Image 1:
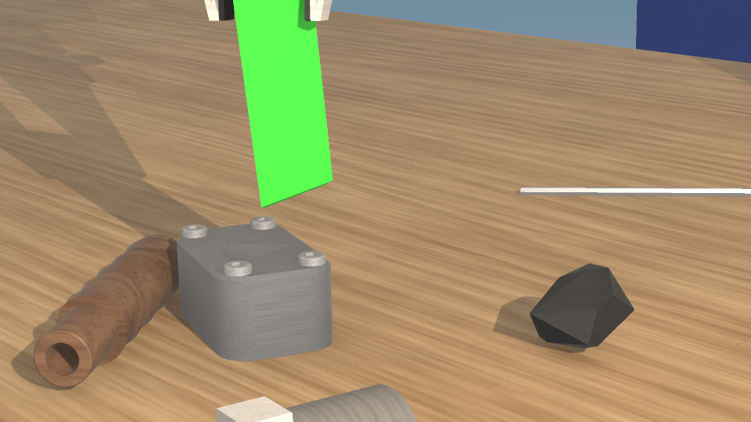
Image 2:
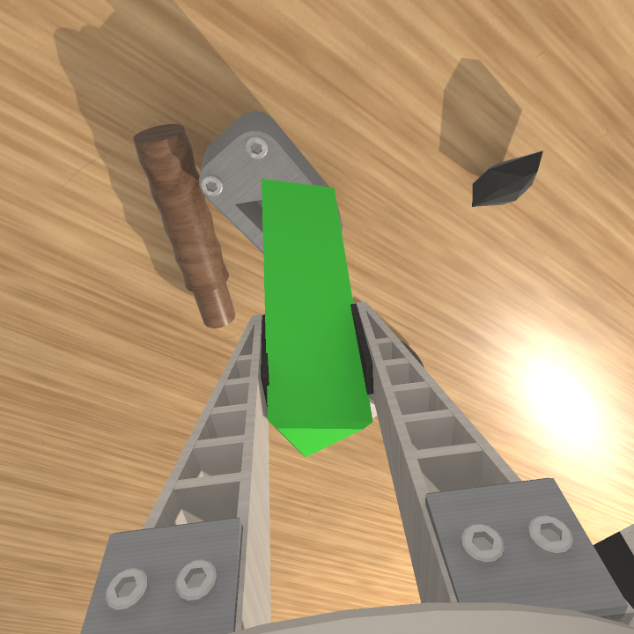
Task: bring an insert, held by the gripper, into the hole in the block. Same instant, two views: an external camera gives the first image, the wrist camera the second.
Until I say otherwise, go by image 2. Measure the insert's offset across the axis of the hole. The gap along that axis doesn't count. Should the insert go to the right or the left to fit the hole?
It should go to the left.

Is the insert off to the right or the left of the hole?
It's off to the right.

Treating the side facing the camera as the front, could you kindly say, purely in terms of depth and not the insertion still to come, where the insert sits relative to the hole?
In front of it

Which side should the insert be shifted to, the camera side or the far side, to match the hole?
The far side, 12.8 mm.

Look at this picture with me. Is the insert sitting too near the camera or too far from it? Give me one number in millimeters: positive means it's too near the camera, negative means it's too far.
+12.8 mm

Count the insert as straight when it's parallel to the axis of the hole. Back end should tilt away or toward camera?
toward

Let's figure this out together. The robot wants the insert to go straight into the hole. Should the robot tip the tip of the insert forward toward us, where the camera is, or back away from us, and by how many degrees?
Back away from us, 14 degrees.

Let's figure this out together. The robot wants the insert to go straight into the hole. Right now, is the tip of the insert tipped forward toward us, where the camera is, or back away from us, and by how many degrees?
Forward toward us, 14 degrees.

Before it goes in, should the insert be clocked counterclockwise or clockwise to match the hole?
counterclockwise

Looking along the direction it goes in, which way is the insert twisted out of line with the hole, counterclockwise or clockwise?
It's twisted 19° clockwise out of line.
